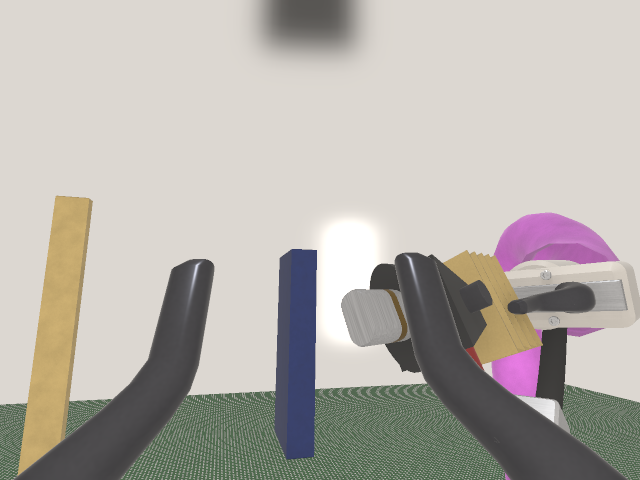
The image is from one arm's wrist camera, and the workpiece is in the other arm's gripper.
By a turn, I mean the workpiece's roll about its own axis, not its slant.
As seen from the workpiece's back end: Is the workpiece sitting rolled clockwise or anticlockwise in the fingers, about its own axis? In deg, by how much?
Clockwise, 20°
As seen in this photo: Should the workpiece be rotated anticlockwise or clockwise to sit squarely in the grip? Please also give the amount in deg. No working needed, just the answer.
Clockwise, 20°
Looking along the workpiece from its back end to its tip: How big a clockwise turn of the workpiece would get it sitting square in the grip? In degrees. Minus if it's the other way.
-20
